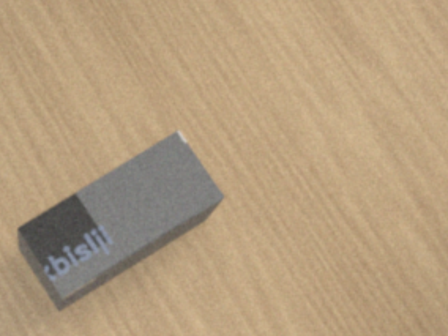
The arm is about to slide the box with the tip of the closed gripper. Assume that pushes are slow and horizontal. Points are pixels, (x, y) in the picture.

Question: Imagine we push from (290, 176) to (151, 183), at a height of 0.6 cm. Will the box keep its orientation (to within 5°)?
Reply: No.
